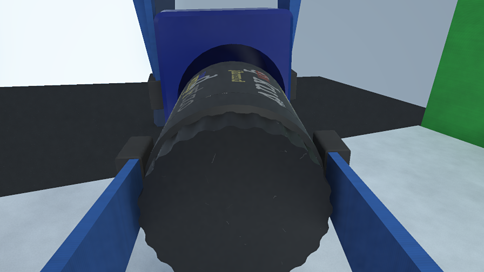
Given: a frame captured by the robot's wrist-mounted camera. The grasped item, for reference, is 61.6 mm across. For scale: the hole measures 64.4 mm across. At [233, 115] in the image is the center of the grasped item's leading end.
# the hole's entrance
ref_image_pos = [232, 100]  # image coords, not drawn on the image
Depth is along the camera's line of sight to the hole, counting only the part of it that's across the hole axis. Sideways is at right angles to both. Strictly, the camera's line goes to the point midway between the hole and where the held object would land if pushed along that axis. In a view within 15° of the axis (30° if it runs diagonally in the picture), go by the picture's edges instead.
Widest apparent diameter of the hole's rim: 109 px
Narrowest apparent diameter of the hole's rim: 104 px
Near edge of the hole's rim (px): [208, 49]
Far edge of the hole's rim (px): [254, 143]
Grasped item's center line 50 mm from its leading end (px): [234, 155]
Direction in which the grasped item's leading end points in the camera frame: [-0.04, -0.39, 0.92]
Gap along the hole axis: 12.5 mm
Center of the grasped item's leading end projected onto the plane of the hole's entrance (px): [229, 109]
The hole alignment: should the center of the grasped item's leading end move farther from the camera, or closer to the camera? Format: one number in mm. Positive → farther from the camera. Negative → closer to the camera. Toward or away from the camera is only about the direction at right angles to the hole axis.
-4.3
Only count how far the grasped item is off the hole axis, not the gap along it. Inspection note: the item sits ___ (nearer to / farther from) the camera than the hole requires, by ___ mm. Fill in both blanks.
Farther from, 4.3 mm
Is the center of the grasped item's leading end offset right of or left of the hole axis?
Left
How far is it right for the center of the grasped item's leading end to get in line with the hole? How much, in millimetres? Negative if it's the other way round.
4.0
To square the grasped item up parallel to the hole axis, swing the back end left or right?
Right
